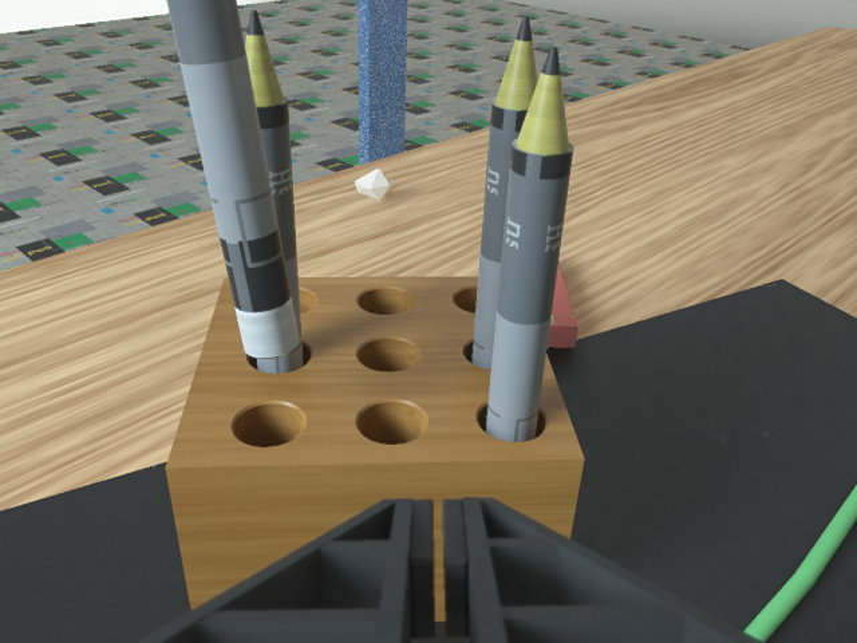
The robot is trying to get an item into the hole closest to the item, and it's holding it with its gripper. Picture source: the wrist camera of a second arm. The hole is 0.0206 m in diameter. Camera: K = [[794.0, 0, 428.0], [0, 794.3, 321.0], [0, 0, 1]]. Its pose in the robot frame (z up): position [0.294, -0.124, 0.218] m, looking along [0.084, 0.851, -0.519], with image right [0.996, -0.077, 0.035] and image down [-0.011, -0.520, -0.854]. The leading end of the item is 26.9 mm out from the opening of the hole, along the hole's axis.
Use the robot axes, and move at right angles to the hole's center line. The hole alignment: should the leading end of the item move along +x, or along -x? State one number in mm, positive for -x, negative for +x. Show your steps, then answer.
Move right ≈ -2.7 mm, along [0.99, 0.14, 0.00]
Move farther from the camera ≈ 0.4 mm, along [-0.14, 0.99, 0.00]
x: -2.7 × 0.99 + 0.4 × -0.14 = -2.7 mm
So: 2.7
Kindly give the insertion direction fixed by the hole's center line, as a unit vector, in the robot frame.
[0.00, 0.00, -1.00]
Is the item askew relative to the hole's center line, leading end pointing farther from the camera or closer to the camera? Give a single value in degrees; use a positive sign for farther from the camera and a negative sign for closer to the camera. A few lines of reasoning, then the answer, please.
If it were straight, the item would be seen about 57° from end-on
It's seen about 61° from end-on
Its rear end leans 61 - 57 = 4° farther from the camera, so its leading end points closer to the camera
So: -4
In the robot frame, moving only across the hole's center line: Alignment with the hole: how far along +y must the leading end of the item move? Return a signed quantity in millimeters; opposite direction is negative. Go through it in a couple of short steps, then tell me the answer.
Move right ≈ -2.7 mm, along [0.99, 0.14, 0.00]
Move farther from the camera ≈ 0.4 mm, along [-0.14, 0.99, 0.00]
y: -2.7 × 0.14 + 0.4 × 0.99 = 0.0 mm
So: 0.0
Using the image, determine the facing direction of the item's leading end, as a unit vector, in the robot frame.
[0.11, -0.06, -0.99]
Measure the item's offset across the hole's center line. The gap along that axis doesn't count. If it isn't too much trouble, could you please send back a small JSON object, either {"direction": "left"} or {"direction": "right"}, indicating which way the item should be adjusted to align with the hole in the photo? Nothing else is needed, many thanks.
{"direction": "left"}
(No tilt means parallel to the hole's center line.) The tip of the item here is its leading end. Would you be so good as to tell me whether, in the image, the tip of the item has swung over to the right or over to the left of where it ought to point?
It has swung 6° over to the right.
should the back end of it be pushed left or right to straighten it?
right
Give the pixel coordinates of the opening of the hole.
[269, 422]
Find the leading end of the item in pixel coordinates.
[272, 346]
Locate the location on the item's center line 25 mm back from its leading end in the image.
[255, 265]
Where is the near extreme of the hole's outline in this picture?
[270, 445]
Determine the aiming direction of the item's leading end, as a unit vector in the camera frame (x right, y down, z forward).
[0.08, 0.88, 0.48]
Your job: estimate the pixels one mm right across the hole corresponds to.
3.4
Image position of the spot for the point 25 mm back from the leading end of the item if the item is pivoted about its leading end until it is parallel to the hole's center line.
[266, 267]
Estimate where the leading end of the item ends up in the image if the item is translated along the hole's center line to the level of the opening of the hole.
[278, 422]
